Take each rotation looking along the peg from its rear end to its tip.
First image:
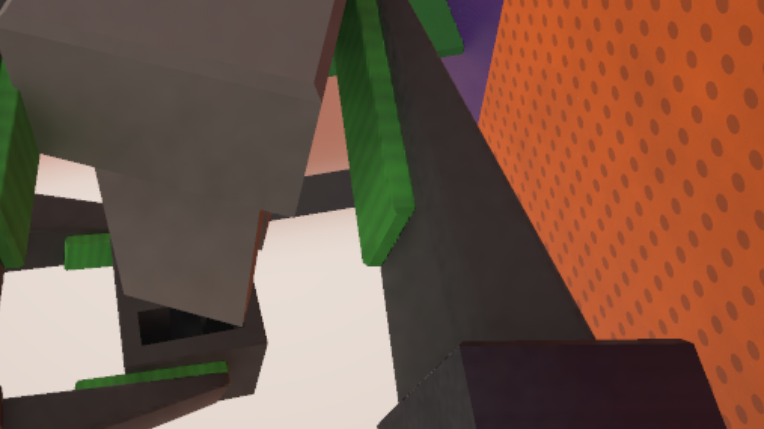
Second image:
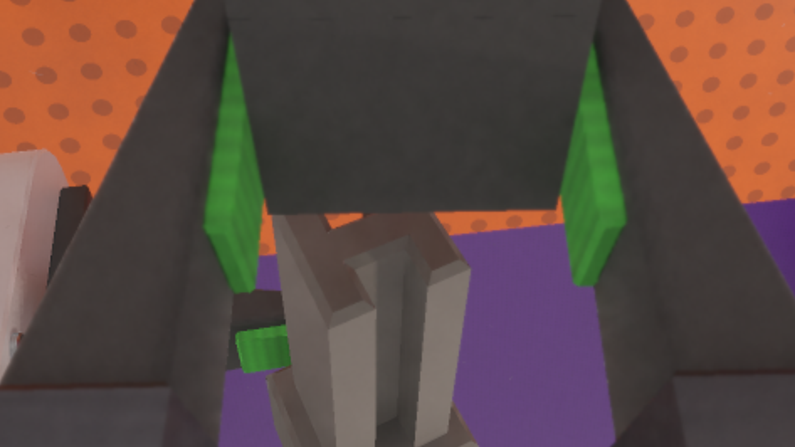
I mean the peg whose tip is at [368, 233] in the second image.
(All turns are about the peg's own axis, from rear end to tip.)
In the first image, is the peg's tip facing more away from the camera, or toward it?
Away
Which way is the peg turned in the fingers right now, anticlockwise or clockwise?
Clockwise
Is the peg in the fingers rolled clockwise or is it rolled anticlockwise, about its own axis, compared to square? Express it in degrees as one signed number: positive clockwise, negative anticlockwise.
16.4
